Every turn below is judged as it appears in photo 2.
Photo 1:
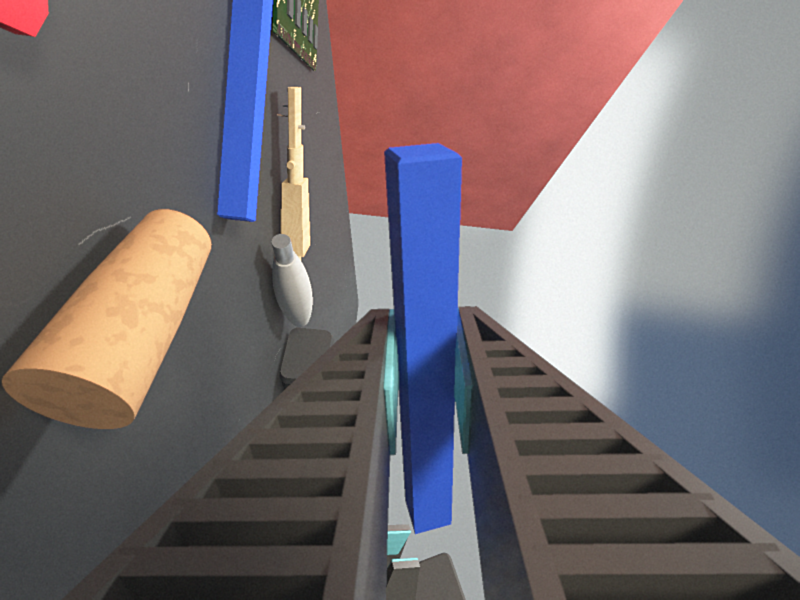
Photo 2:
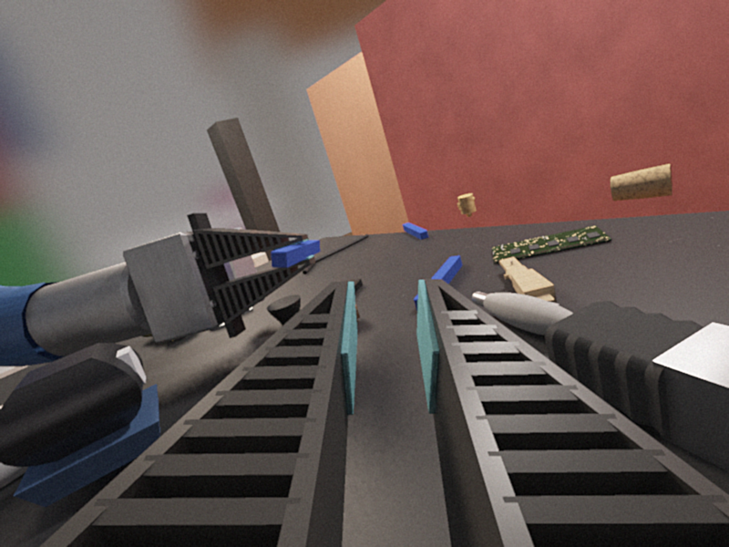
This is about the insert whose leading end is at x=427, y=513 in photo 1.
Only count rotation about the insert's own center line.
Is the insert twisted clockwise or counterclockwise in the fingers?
Clockwise
